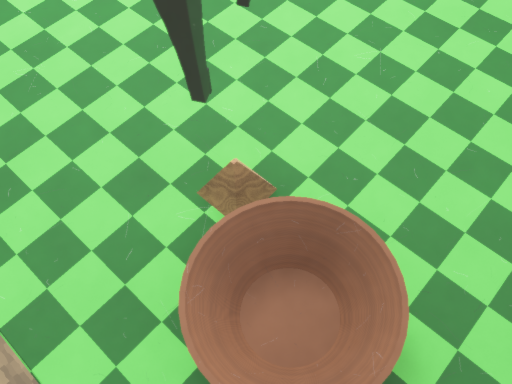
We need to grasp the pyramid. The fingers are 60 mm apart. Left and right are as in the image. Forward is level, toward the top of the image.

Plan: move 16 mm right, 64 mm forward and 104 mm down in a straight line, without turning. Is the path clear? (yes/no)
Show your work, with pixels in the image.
Path of the gripper's tip: (225, 45) to (260, 94)
Height above the table: 139 mm to 36 mm
Nothing is in the way.
Answer: yes
